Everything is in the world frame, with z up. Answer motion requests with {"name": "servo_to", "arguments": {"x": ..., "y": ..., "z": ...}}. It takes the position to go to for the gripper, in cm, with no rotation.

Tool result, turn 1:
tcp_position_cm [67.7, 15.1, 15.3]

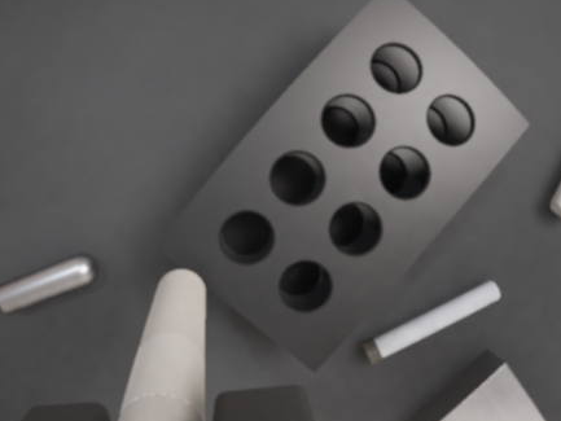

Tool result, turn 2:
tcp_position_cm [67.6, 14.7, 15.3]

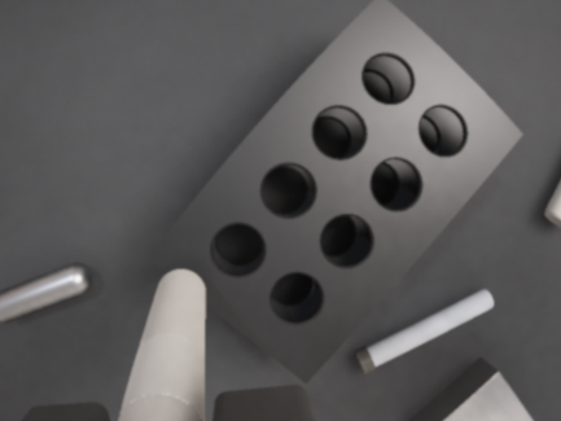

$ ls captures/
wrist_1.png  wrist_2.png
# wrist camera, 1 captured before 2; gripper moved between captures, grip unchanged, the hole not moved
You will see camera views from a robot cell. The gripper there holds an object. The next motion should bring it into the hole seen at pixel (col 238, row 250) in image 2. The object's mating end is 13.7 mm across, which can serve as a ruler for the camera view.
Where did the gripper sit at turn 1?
[67.7, 15.1, 15.3]
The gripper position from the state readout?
[67.6, 14.7, 15.3]
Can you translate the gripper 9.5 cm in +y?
{"name": "servo_to", "arguments": {"x": 67.6, "y": 24.2, "z": 15.3}}
